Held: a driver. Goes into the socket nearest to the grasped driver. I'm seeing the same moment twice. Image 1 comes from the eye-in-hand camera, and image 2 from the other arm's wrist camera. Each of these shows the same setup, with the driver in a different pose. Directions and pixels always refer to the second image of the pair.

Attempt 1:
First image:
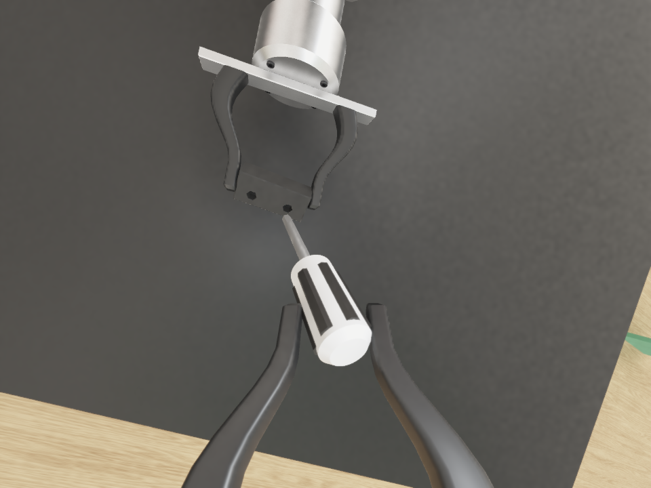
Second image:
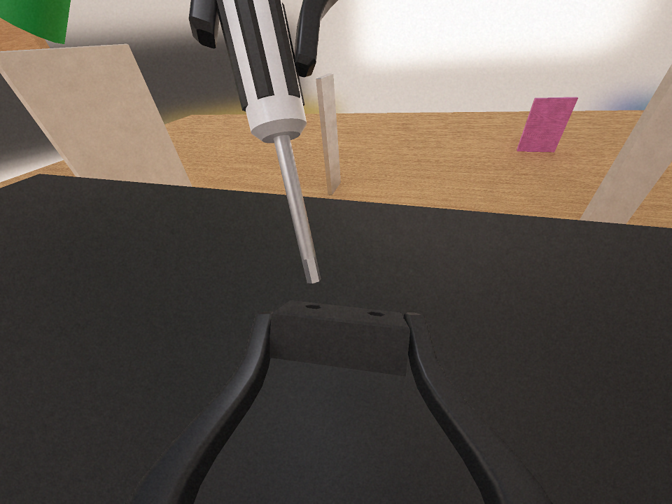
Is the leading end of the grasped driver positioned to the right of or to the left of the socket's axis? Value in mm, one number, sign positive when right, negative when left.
-0.5
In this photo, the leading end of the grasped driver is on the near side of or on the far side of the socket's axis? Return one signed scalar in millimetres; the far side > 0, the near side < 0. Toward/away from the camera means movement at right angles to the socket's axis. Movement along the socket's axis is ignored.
1.5
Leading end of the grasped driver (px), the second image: (314, 281)
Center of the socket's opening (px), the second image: (313, 306)
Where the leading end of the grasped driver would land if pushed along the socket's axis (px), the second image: (312, 305)

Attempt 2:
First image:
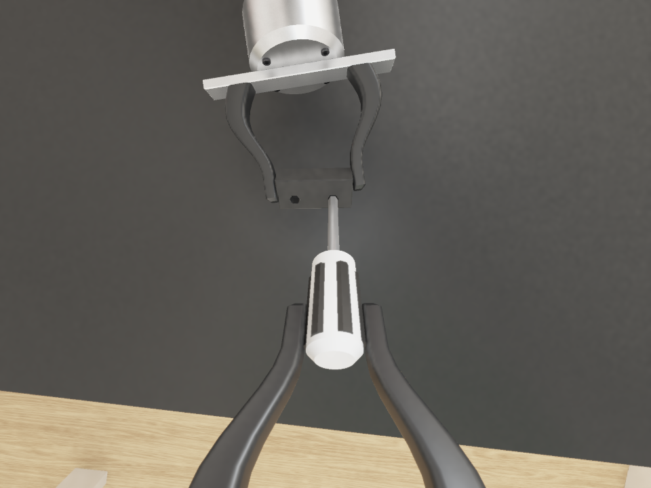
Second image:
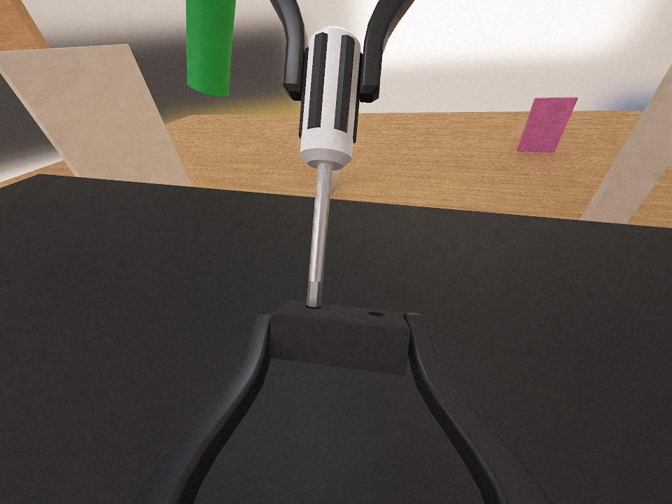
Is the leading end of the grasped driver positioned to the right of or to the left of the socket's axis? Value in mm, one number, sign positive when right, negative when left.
0.0
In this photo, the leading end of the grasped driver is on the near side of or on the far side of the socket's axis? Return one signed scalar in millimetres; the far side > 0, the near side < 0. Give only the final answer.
0.0
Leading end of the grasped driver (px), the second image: (313, 306)
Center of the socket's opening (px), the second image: (313, 306)
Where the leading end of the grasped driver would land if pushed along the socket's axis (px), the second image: (313, 306)

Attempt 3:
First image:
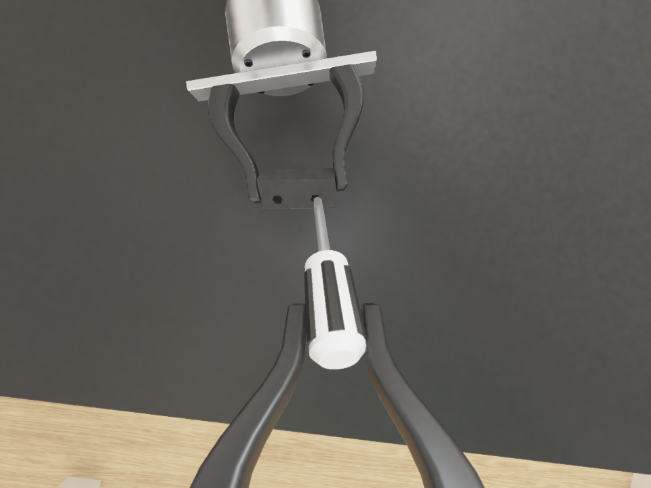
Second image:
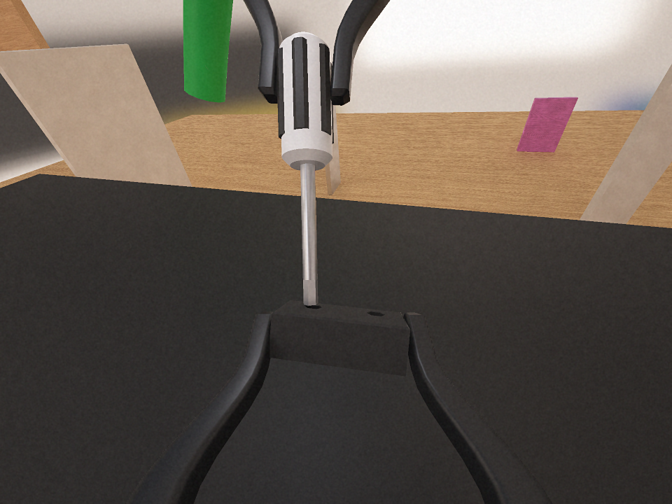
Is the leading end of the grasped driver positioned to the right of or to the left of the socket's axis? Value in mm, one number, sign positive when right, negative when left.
-1.1
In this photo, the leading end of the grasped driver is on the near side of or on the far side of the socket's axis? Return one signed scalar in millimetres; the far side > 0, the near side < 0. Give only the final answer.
0.8
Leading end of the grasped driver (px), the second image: (310, 304)
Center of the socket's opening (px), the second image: (313, 306)
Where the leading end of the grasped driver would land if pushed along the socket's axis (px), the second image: (310, 305)

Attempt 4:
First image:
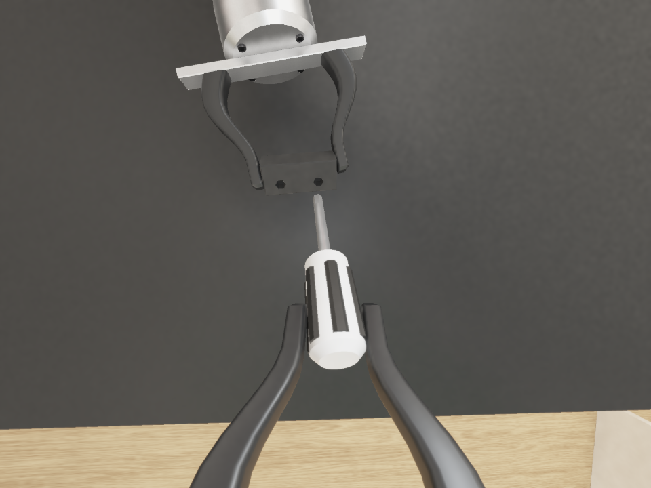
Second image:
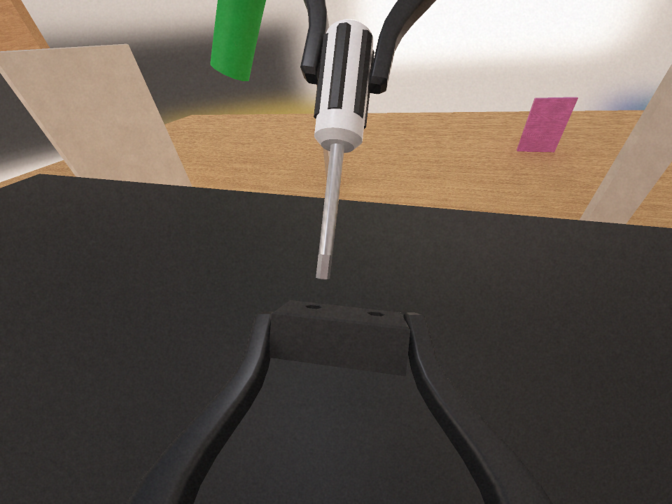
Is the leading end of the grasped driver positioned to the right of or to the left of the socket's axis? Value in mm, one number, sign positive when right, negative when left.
2.7
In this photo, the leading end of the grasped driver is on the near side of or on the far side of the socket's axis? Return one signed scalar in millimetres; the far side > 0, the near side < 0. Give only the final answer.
4.9
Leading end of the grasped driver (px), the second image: (322, 279)
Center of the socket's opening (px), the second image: (313, 306)
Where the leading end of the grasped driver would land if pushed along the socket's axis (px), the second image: (320, 304)

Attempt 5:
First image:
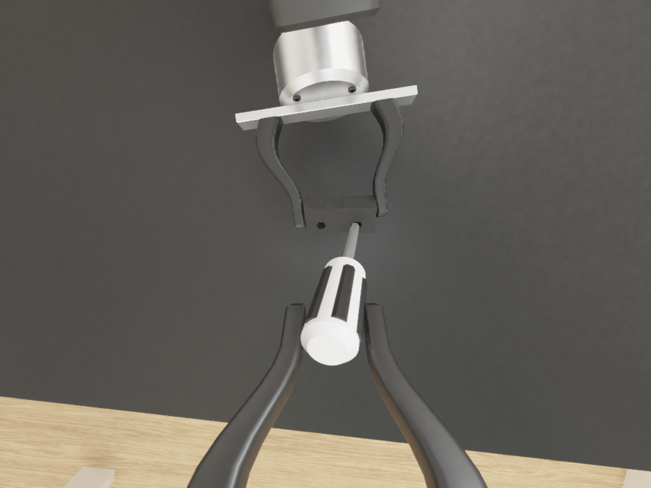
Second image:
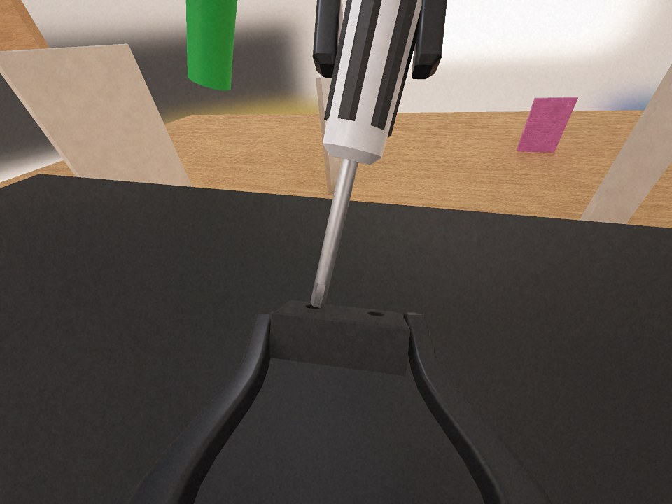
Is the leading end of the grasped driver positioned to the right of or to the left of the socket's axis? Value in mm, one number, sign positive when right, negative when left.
1.4
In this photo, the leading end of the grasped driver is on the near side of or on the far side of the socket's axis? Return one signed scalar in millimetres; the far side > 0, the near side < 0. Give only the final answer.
-0.3
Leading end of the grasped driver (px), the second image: (317, 304)
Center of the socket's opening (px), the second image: (313, 306)
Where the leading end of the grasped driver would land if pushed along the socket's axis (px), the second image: (317, 307)

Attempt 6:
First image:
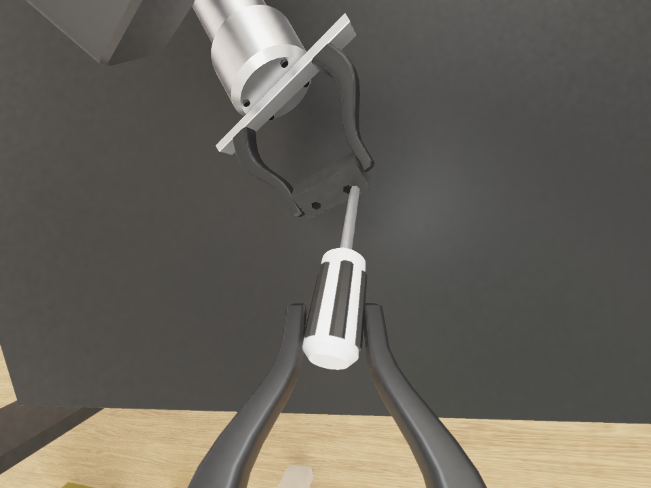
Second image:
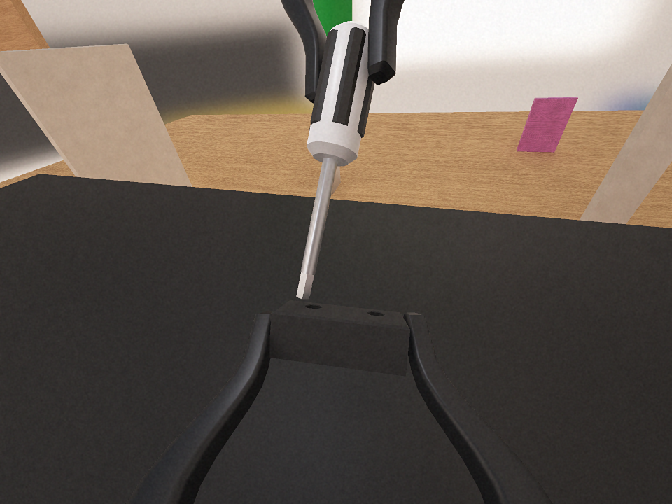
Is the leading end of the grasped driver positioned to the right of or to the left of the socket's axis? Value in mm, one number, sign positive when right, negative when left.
-4.4
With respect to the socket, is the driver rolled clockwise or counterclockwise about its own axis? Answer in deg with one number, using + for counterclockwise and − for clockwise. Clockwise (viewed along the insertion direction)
-22
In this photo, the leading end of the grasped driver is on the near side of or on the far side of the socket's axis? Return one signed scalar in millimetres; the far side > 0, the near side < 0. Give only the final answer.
1.1
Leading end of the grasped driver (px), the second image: (302, 298)
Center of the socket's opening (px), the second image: (313, 306)
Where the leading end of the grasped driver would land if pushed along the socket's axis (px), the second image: (302, 305)
